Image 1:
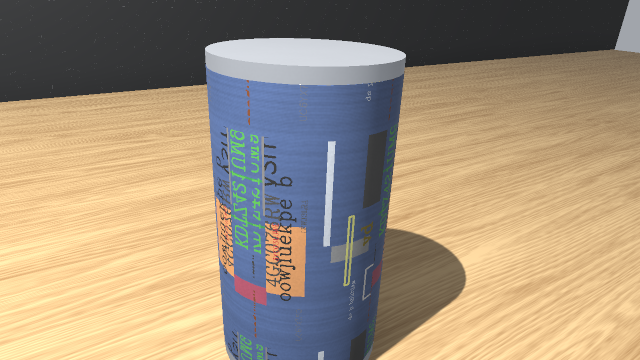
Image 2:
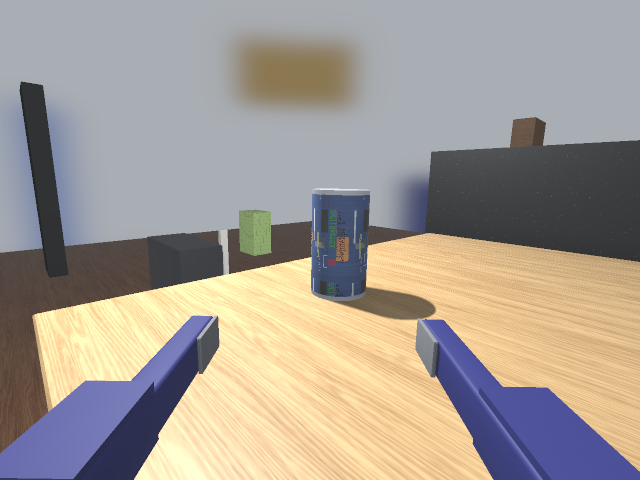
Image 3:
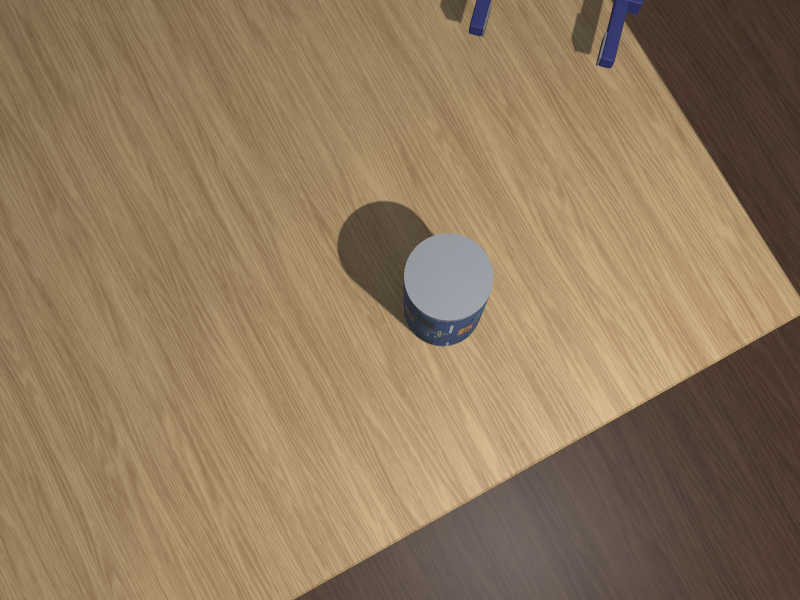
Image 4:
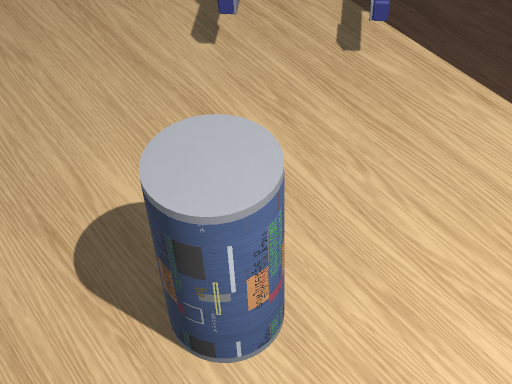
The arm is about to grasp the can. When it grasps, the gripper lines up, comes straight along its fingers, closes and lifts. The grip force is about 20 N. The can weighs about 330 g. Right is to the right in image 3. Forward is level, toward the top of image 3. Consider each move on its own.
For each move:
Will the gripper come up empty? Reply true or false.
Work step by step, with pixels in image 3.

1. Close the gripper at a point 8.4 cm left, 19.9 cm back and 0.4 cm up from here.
Open fingertips: [382, 264] and [500, 295]
Their height above the table: 6.3 cm
Way in: clear.
The fingers overlap it by 2.4 cm from their tips.
Width at the pads: 6.1 cm
Once gripped, the pads press on it about 20° from head-on.
Weight: about 330 g
Center of mass: [445, 293]
The pads can hold that.
Answer: false

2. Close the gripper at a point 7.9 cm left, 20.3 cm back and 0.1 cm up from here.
Open fingertips: [388, 269] and [506, 300]
Their height above the table: 5.9 cm
Way in: clear.
The fingers overlap it by 2.6 cm from their tips.
Width at the pads: 6.3 cm
Once gripped, the pads press on it about 15° from head-on.
Weight: about 330 g
Center of mass: [445, 293]
The pads can hold that.
Answer: false
